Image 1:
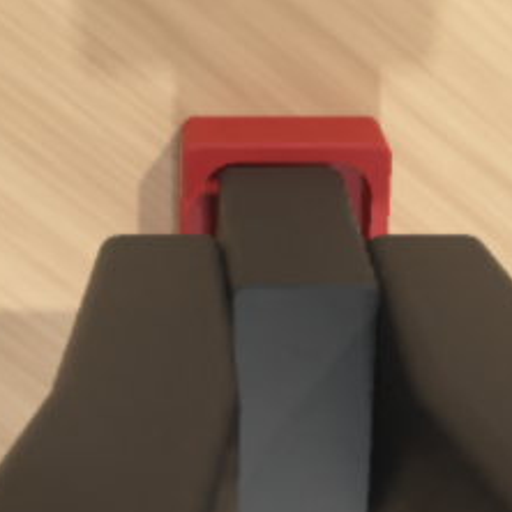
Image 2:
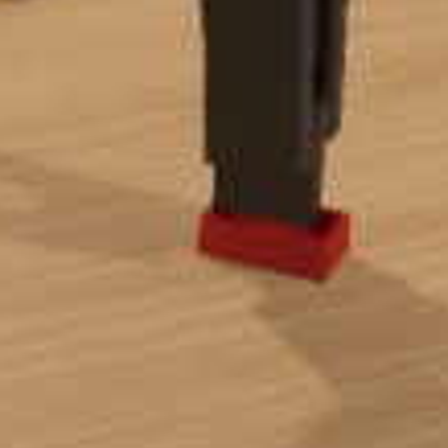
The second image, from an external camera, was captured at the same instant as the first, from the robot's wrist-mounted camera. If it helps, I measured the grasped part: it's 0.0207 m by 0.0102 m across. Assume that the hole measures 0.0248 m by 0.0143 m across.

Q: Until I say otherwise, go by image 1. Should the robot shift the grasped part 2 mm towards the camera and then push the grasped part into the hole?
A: No. That move goes the wrong way. Move the grasped part 2 mm away from the camera. Then slide it straight in.
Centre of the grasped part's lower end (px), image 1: (277, 283)
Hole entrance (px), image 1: (283, 299)
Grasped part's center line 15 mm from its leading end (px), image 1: (290, 356)
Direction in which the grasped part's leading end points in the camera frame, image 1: [0.00, -0.39, 0.92]
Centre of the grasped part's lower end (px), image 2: (265, 207)
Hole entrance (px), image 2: (275, 214)
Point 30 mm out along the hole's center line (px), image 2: (286, 82)
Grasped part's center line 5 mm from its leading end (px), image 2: (267, 185)
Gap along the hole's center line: 1 mm
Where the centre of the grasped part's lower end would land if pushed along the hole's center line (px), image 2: (265, 213)
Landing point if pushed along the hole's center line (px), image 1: (276, 277)
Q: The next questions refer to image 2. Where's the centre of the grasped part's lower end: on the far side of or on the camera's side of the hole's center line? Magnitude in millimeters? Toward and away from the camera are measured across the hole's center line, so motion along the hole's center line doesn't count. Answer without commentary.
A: 0 mm
